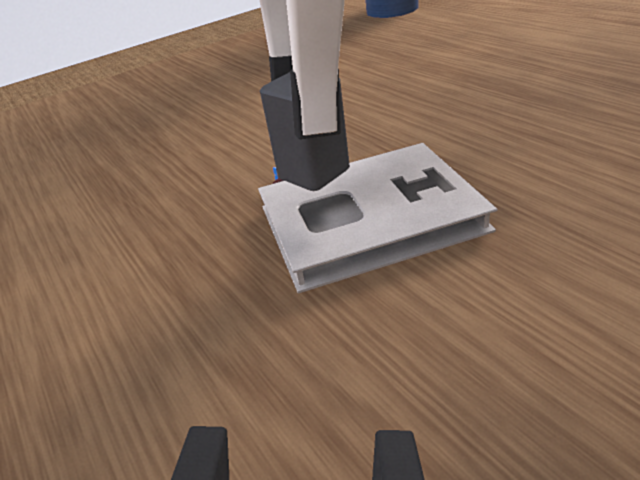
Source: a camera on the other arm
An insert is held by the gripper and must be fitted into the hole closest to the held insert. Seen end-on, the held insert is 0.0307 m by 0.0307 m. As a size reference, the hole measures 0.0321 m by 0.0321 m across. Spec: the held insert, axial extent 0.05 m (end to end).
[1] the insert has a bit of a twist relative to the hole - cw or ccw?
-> ccw

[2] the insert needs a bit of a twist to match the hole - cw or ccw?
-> cw

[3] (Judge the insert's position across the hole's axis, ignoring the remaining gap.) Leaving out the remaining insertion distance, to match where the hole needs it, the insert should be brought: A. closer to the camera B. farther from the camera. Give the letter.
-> A

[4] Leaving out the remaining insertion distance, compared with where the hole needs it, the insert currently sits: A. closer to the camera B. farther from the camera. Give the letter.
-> B

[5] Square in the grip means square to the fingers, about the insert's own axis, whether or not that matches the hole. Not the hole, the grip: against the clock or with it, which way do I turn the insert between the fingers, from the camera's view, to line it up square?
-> with

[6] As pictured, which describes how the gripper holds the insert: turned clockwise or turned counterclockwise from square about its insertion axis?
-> It's held turned counterclockwise from square.

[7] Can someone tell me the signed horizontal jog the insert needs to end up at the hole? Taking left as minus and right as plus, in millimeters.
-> +5 mm

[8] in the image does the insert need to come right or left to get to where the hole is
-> right
